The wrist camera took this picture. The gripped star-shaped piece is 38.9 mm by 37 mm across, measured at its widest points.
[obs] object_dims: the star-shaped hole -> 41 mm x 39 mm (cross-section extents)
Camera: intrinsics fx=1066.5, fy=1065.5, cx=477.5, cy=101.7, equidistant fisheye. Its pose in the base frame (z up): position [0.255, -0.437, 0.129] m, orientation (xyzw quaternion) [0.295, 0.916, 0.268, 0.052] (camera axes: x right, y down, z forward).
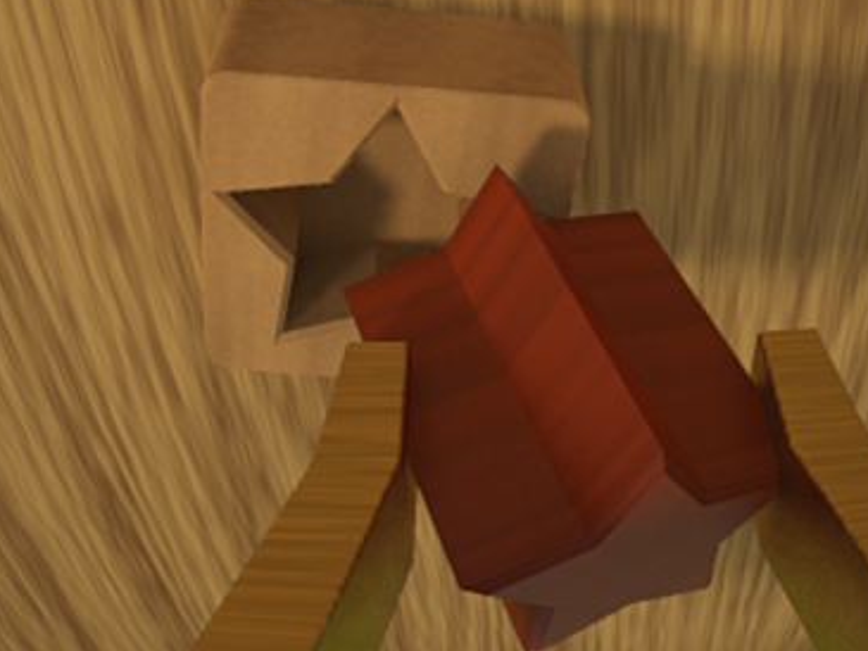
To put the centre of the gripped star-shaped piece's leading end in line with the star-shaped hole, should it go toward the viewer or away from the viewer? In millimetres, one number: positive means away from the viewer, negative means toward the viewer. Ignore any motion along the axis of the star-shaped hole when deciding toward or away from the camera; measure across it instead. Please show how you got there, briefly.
Leading end at x=491, y=277, star-shaped hole at x=381, y=250
Gap along the axis ≈ 4.8 mm
Pushed straight in, it lands at x=489, y=253
Its miss has a component of 7.7 px away from the viewer
Scale that way ≈ 5.88 px/mm
Offset = 7.7 / 5.88 = 1.3 mm
So: -1.3

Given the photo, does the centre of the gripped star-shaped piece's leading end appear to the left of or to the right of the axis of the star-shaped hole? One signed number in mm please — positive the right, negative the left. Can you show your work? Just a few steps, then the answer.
Leading end at x=491, y=277, star-shaped hole at x=381, y=250
Gap along the axis ≈ 4.8 mm
Pushed straight in, it lands at x=489, y=253
Its miss has a component of 107.0 px to the right
Scale that way ≈ 7.65 px/mm
Offset = 107.0 / 7.65 = 14.0 mm
So: 14.0

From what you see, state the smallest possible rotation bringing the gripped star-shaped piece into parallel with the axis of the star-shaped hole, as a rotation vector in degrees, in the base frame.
[15, 10, 0]

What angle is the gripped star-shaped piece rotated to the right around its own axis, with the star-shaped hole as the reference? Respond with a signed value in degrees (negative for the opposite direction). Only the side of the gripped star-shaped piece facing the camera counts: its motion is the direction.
-9

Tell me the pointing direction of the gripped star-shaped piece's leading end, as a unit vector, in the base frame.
[0.17, -0.25, -0.95]

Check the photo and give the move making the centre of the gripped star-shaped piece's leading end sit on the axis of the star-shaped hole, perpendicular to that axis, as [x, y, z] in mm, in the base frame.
[10.9, -8.9, 0.0]

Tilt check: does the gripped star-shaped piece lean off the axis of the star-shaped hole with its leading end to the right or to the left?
left

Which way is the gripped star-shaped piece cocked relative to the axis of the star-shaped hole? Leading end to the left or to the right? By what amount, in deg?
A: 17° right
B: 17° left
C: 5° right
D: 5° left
B

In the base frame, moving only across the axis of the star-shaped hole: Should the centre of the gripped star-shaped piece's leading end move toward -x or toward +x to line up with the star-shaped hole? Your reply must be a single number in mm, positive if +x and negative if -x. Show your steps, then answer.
Move to the right ≈ -14.0 mm, along [-0.83, 0.56, 0.00]
Move away from the viewer ≈ -1.3 mm, along [0.56, 0.83, 0.00]
x: -14.0 × -0.83 + -1.3 × 0.56 = 10.9 mm
So: 10.9

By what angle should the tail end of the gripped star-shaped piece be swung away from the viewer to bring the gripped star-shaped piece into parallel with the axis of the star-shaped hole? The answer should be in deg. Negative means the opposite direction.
-7

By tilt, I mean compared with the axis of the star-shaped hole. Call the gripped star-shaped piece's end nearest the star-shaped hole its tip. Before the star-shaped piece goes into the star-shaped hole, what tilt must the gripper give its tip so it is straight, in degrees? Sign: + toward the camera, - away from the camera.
-7°

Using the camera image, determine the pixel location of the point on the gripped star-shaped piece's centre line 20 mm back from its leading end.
x=552, y=394

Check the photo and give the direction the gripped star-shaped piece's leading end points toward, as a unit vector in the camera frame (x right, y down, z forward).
[-0.34, -0.58, 0.74]

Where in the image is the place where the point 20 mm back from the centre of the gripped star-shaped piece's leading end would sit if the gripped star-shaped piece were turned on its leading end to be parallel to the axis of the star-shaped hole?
x=504, y=391

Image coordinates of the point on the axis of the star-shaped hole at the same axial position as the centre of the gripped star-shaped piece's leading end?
x=381, y=274
